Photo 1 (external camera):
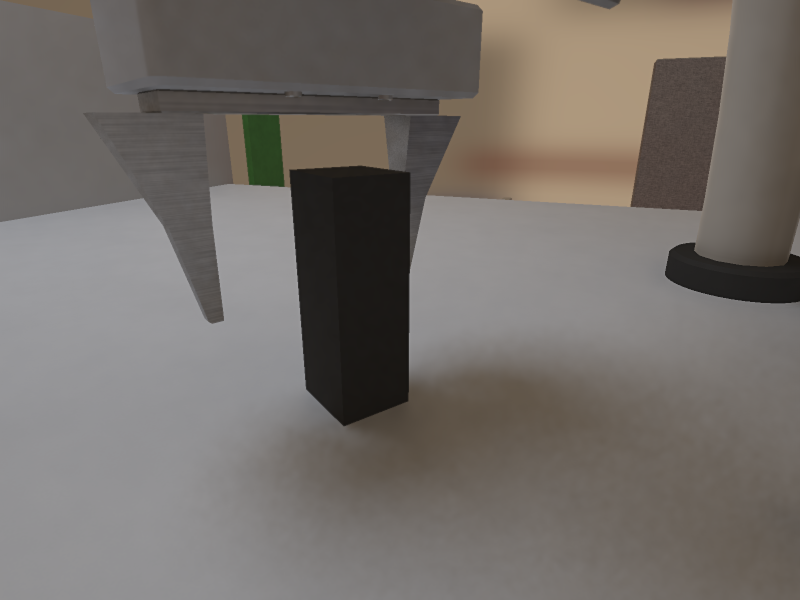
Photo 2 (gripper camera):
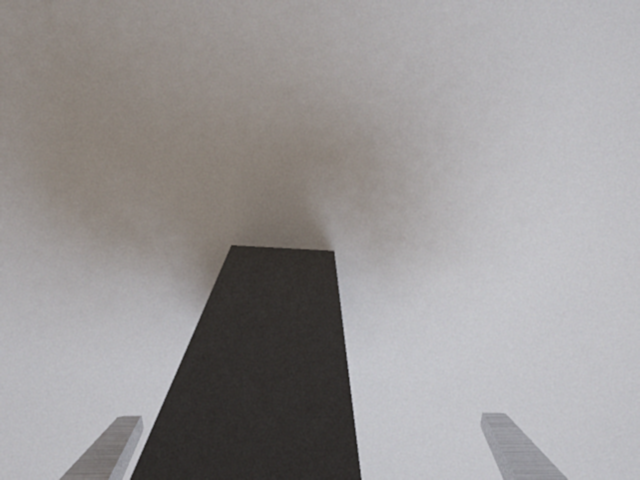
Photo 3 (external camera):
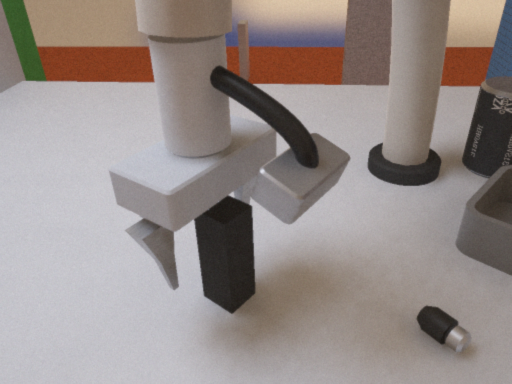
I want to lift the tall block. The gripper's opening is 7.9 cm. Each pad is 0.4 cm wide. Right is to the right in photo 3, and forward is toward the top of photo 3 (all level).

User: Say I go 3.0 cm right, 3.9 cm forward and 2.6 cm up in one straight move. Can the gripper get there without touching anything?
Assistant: No.
